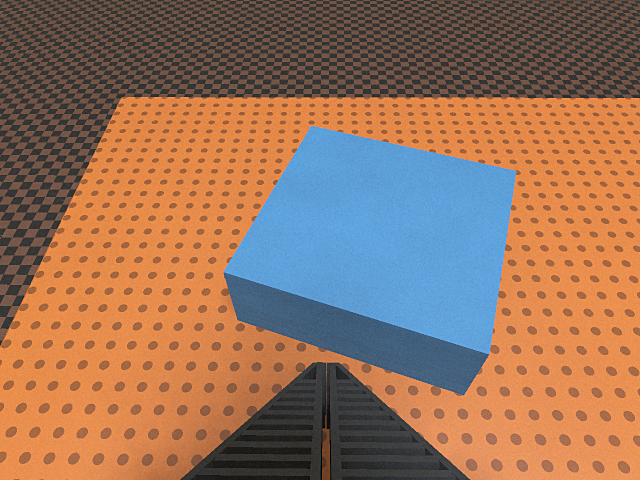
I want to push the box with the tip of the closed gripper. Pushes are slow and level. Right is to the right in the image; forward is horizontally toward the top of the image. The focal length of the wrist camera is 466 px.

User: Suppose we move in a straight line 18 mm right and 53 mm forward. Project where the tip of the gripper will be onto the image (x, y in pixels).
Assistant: [366, 252]

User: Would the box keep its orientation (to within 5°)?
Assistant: Yes.
